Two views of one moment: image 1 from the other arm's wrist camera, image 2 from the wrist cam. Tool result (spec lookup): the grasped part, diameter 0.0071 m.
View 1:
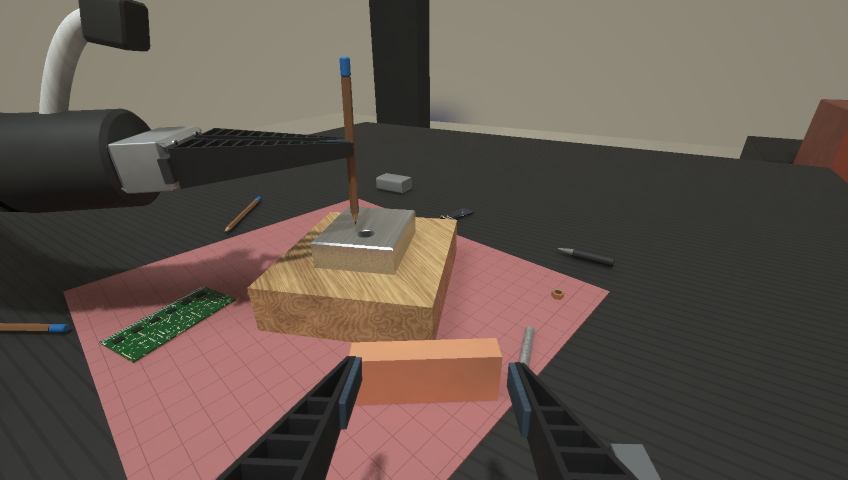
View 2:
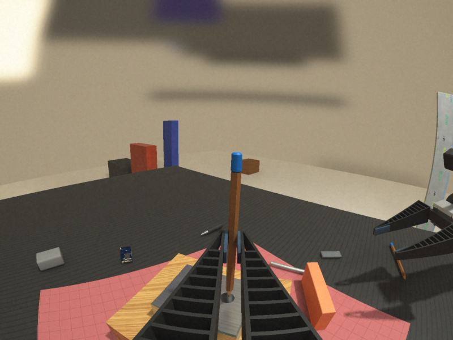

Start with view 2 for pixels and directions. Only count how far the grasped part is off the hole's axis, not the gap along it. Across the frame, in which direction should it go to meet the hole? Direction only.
left
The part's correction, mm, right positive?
-1.6 mm
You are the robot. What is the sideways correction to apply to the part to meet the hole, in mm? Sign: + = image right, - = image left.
-1.6 mm
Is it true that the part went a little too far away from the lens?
No
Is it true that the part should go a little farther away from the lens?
Yes
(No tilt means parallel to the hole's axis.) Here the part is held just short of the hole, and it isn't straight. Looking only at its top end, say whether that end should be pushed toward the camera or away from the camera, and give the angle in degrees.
Toward the camera, 2°
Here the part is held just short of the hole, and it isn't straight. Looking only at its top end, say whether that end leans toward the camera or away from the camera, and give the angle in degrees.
Away from the camera, 2°
